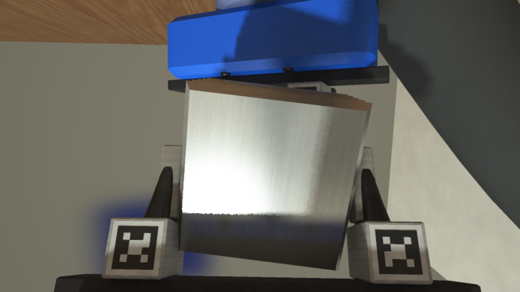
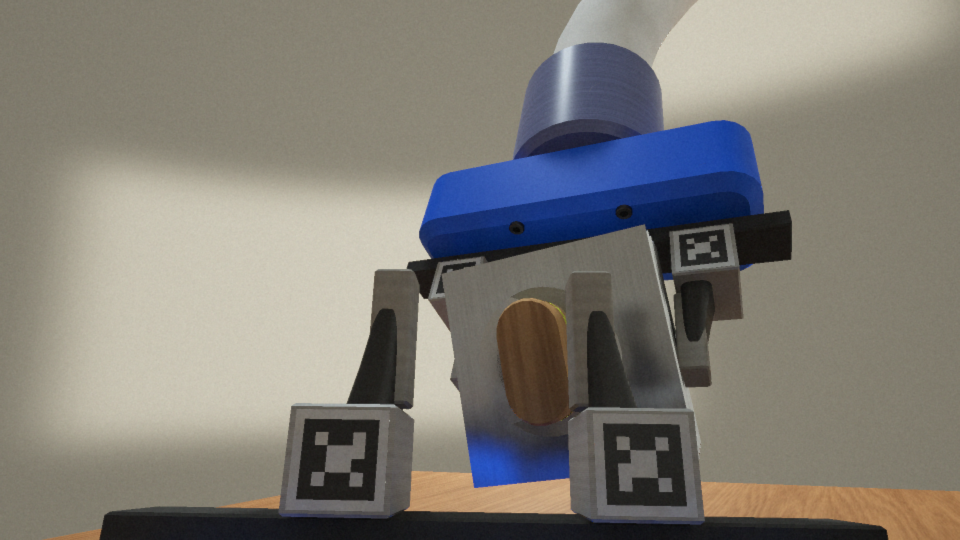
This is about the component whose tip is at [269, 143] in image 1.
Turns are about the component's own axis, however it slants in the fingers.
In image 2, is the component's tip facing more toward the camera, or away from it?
Toward
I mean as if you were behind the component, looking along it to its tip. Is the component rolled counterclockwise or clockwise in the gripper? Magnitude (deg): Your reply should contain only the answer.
Clockwise, 6 deg
